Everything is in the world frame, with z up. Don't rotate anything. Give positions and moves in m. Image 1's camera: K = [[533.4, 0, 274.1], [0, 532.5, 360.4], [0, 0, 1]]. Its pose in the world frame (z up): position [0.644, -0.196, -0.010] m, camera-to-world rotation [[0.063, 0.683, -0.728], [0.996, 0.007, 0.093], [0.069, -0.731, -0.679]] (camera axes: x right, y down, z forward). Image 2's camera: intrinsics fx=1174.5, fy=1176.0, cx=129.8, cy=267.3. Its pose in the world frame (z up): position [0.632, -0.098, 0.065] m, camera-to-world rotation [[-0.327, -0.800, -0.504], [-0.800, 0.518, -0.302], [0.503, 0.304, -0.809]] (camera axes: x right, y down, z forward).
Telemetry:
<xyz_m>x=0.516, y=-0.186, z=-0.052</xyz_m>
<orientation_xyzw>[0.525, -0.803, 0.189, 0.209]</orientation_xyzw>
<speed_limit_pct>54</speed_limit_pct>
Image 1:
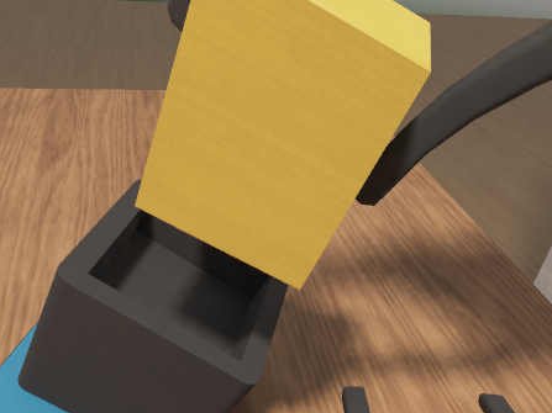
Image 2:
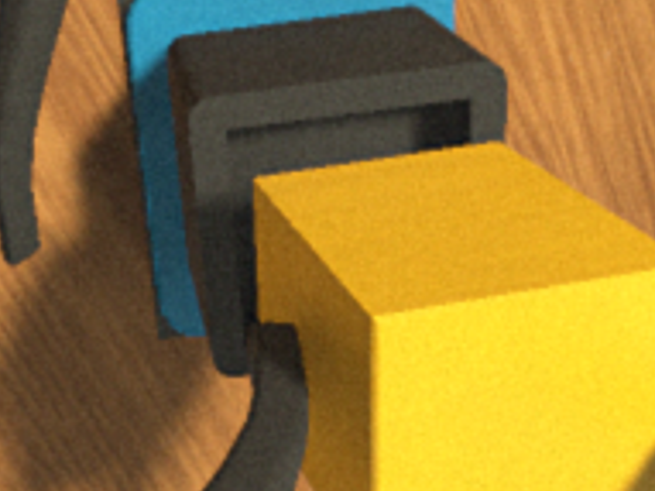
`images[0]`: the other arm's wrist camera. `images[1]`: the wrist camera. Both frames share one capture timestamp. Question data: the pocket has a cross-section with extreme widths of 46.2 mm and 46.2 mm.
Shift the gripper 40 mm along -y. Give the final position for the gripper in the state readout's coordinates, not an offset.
x=0.516, y=-0.226, z=-0.052
